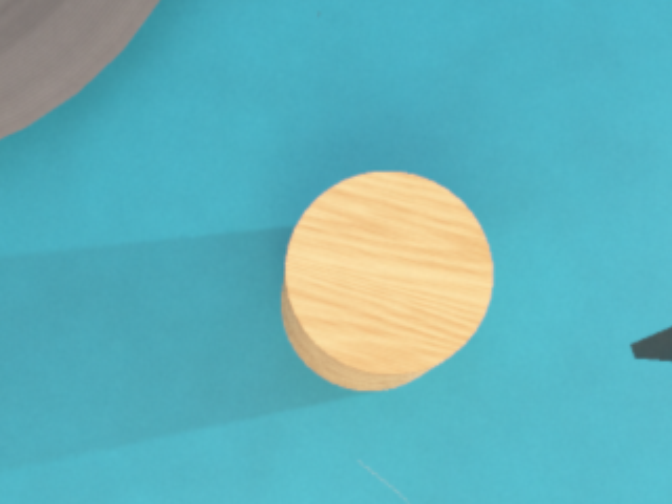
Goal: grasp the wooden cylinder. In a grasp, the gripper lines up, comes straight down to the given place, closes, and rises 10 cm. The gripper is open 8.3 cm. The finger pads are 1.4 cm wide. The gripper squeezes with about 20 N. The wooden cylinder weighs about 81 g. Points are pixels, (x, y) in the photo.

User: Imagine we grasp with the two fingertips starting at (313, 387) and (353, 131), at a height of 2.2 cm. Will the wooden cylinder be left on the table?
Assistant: No
